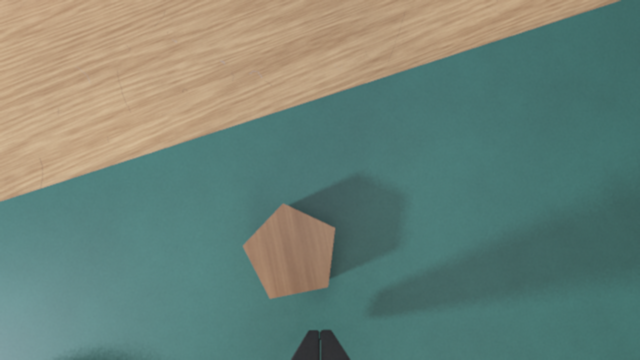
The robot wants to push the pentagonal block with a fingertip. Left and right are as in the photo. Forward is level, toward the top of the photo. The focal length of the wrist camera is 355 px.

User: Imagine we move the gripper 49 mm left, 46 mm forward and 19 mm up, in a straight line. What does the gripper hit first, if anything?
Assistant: Nothing
